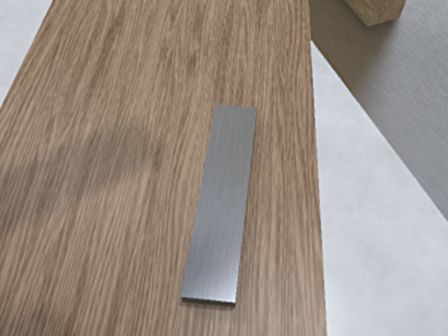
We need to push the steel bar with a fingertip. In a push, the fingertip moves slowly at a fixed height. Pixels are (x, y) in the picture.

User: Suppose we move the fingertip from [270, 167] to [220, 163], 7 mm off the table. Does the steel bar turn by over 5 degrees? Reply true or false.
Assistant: true

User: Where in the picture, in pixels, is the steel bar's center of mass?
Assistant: [224, 193]
